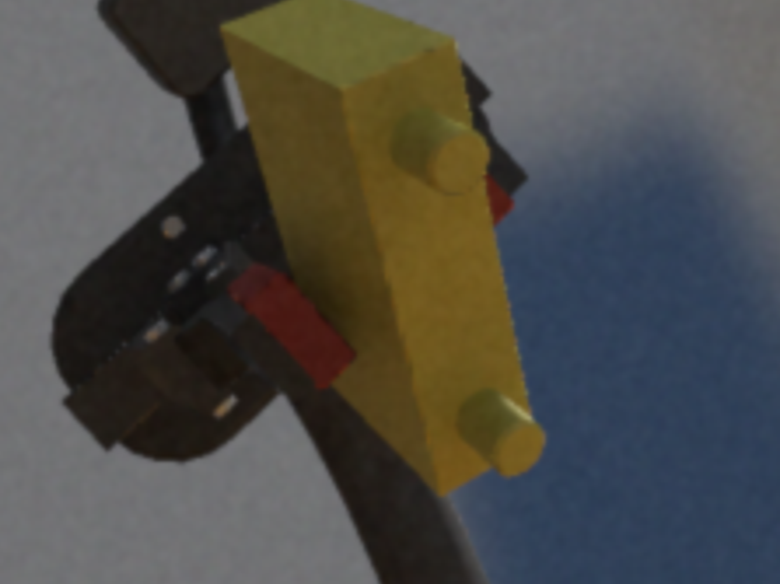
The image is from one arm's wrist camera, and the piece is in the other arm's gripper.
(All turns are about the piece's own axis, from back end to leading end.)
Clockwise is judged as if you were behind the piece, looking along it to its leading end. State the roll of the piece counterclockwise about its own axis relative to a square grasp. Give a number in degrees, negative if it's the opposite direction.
20

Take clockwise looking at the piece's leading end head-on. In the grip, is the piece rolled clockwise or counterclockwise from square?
Clockwise

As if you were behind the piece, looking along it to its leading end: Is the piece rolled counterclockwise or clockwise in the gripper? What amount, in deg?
20° counterclockwise

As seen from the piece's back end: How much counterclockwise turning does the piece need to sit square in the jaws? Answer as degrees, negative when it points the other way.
-20
